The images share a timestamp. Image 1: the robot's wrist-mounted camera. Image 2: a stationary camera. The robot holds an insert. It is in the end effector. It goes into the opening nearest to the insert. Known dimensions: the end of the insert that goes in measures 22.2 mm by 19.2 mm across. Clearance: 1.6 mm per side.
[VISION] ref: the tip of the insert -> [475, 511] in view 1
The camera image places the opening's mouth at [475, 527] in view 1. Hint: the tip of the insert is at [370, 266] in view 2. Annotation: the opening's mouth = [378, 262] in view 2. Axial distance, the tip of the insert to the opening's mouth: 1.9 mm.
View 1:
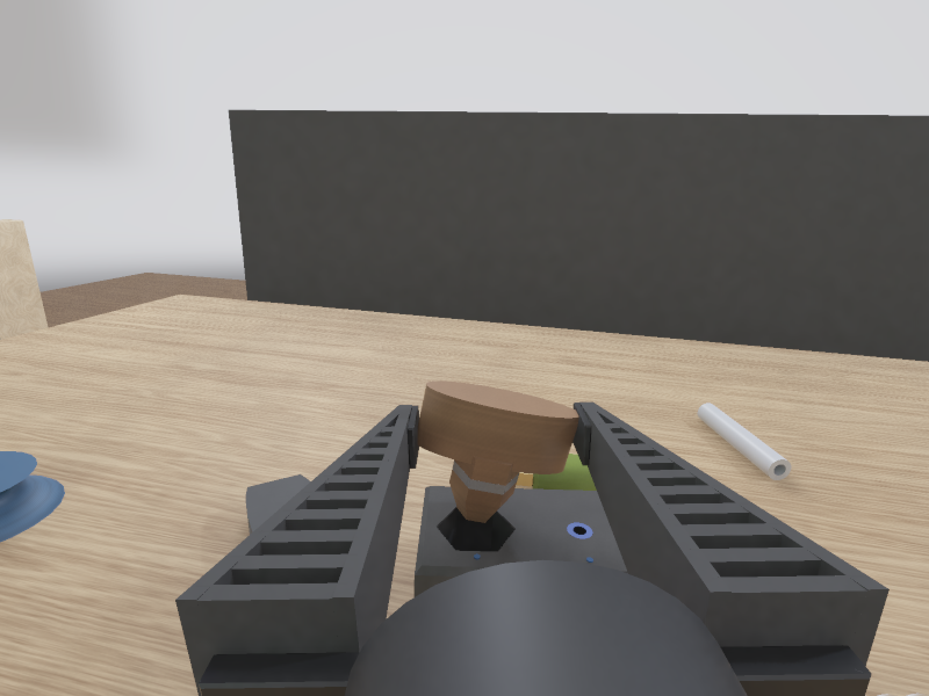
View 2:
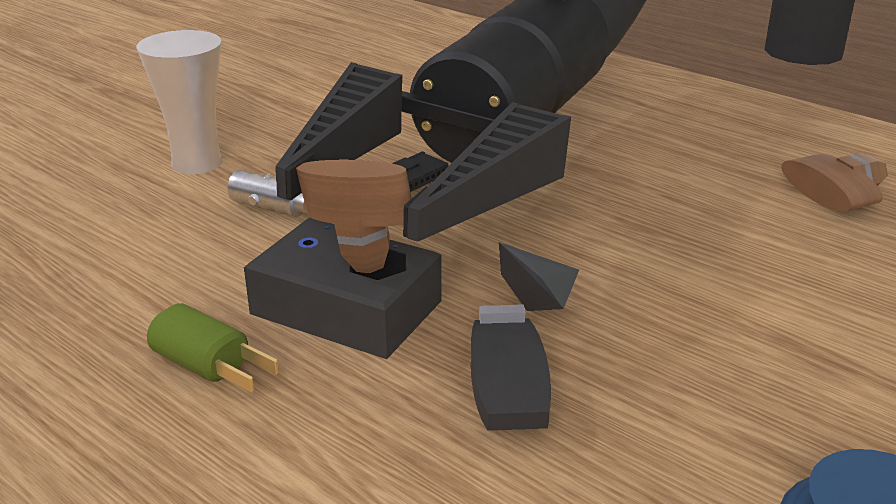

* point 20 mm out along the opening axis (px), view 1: [478, 475]
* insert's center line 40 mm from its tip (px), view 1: [502, 406]
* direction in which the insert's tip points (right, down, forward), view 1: [-0.21, 0.93, 0.32]
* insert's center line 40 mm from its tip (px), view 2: [350, 174]
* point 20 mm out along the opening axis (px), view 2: [376, 220]
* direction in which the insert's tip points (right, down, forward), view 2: [0.15, 0.89, 0.44]
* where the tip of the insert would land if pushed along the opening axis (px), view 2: [370, 270]
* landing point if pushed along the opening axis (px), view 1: [475, 515]
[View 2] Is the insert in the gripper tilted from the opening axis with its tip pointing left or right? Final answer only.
right
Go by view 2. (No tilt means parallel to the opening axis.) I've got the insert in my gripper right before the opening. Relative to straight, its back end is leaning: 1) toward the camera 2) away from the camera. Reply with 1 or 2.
2
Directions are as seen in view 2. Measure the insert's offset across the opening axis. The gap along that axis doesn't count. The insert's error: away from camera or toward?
Toward the camera.
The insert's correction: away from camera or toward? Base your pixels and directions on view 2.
Away from the camera.
